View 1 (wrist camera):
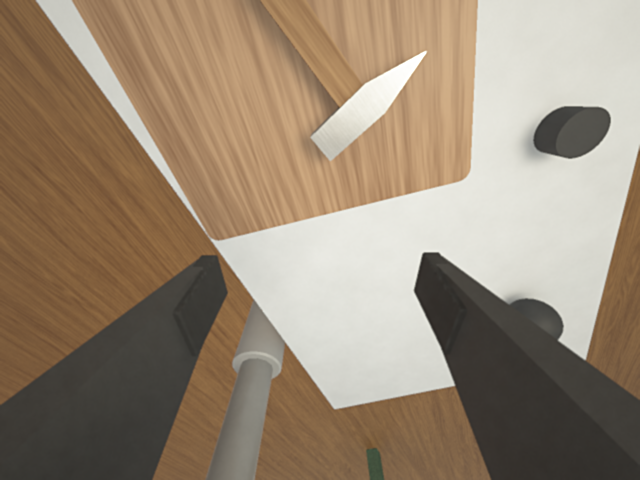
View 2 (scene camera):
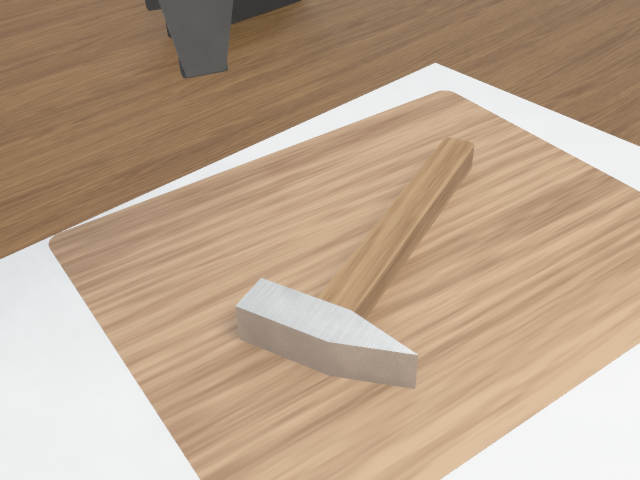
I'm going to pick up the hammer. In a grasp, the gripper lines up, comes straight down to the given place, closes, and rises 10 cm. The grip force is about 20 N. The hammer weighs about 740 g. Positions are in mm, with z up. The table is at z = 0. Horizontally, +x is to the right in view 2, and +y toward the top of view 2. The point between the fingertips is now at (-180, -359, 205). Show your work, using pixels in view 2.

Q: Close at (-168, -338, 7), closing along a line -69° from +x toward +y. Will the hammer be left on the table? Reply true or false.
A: Open fingertips: (231, 266) and (263, 341)
Their height above the table: 7 mm
Way in: a finger hits the hammer at (278, 318).
Answer: true
